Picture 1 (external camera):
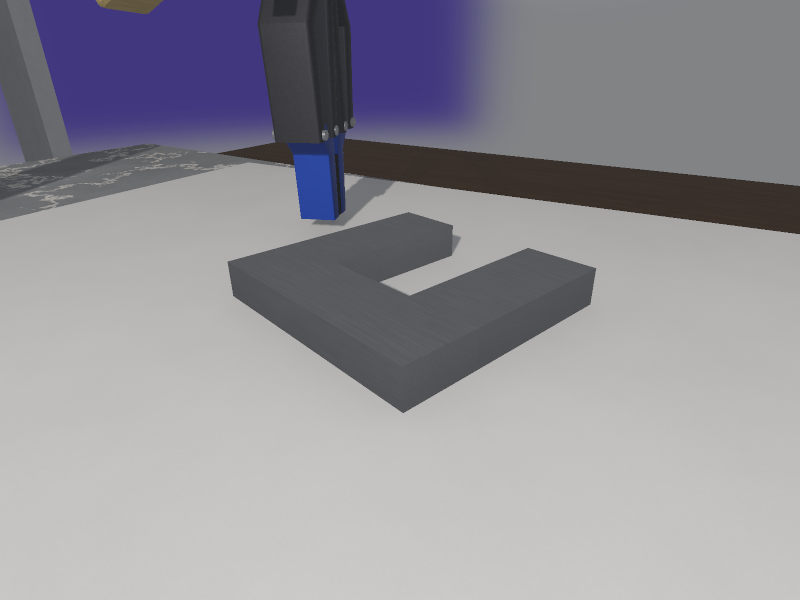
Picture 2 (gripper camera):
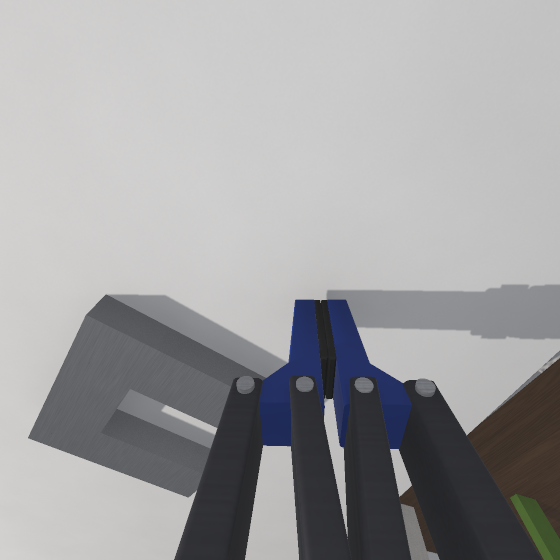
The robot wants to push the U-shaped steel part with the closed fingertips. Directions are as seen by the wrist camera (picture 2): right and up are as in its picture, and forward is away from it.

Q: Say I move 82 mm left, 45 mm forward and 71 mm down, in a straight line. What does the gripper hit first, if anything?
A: The U-shaped steel part

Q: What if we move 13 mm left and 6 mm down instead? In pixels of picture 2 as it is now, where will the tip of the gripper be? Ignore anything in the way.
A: (287, 334)

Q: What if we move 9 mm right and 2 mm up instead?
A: (343, 313)
